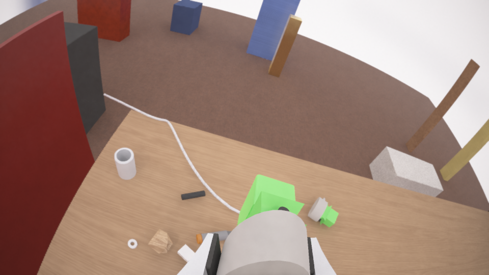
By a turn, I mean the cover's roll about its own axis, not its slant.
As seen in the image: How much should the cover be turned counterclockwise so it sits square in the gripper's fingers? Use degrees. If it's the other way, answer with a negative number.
+19
